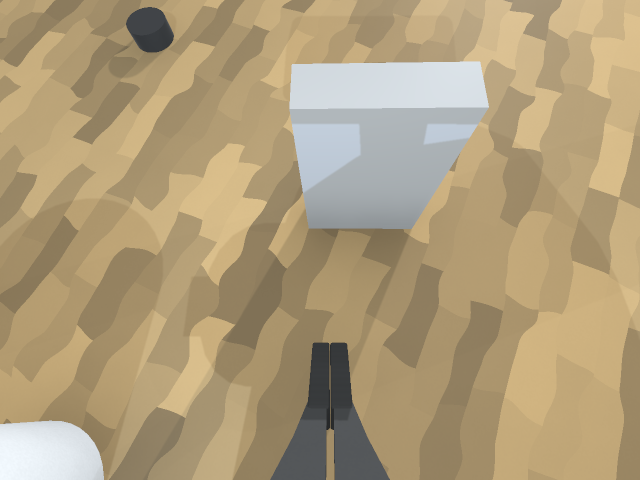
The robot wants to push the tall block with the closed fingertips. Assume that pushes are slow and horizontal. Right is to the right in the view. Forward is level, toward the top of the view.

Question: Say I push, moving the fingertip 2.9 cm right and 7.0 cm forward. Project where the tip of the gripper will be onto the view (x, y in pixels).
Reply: (394, 184)

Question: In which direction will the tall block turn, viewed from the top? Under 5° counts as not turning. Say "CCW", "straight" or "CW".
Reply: CCW
